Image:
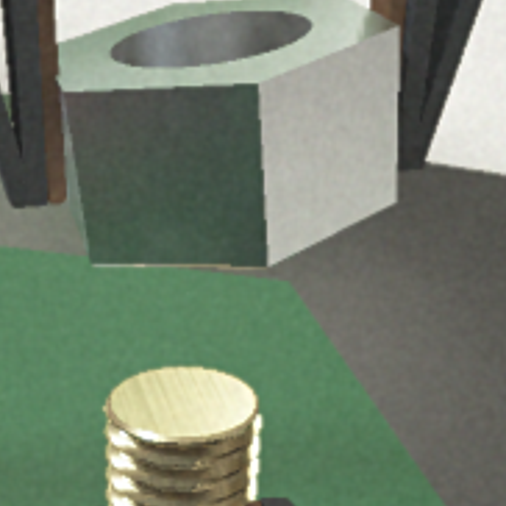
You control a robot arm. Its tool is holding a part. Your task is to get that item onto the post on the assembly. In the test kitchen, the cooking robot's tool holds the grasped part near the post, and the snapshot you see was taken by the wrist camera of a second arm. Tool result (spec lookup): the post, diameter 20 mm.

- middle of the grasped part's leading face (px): (223, 205)
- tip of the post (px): (182, 400)
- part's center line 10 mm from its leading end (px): (215, 110)
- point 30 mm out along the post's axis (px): (187, 154)
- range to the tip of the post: 14.0 cm
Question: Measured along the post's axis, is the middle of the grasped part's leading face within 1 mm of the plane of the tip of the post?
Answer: no
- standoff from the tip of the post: 25.5 mm
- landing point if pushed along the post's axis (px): (214, 412)
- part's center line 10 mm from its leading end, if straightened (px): (227, 109)
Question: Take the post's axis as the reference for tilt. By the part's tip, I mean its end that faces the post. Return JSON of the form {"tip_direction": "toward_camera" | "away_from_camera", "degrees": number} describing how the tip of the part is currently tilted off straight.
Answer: {"tip_direction": "away_from_camera", "degrees": 2}
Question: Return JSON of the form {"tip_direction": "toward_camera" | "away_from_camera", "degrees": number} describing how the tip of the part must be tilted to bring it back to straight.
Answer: {"tip_direction": "toward_camera", "degrees": 2}
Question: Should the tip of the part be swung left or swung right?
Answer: It should be swung left.
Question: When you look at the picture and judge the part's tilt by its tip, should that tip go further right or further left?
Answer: The tip should go further left.
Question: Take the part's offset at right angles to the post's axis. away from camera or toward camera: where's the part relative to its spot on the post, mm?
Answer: toward camera, 3.0 mm
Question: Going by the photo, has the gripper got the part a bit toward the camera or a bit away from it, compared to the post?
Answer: A bit toward the camera, 3.0 mm.
